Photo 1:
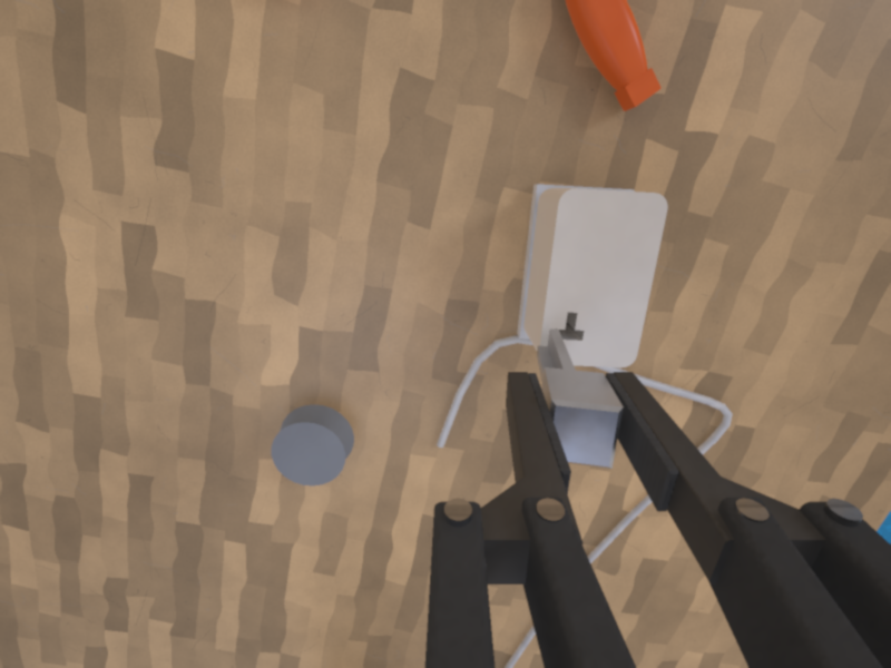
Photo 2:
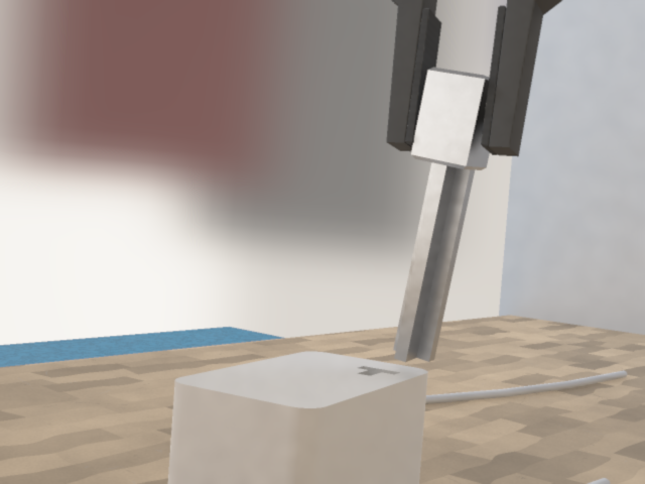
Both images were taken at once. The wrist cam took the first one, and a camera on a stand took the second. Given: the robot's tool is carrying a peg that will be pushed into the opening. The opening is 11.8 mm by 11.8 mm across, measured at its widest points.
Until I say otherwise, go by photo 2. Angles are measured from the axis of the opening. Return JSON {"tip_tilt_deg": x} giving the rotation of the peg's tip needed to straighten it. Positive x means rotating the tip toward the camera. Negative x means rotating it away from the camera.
{"tip_tilt_deg": 7}
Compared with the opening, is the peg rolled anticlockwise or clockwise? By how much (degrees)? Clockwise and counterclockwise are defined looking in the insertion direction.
0°
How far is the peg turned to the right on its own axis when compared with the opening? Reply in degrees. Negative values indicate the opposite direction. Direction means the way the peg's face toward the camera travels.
0
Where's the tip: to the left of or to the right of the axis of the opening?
right
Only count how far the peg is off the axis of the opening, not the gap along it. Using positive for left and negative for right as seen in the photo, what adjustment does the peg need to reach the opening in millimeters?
+10 mm
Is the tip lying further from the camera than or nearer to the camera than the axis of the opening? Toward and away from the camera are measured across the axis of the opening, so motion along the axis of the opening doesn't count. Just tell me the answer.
further
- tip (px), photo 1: (552, 342)
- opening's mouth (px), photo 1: (570, 326)
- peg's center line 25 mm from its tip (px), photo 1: (558, 362)
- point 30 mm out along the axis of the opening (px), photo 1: (594, 352)
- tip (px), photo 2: (408, 356)
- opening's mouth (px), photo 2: (372, 371)
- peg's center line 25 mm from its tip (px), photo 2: (426, 270)
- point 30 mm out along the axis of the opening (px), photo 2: (381, 264)
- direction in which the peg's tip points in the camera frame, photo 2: [-0.18, 0.97, 0.16]
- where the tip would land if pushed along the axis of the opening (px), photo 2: (406, 373)
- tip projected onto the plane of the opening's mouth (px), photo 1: (549, 338)
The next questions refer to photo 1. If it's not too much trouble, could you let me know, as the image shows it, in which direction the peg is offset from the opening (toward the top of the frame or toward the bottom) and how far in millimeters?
Toward the bottom of the frame, 5 mm
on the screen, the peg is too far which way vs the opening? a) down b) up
a
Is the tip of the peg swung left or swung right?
It's swung right.
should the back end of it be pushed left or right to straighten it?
right
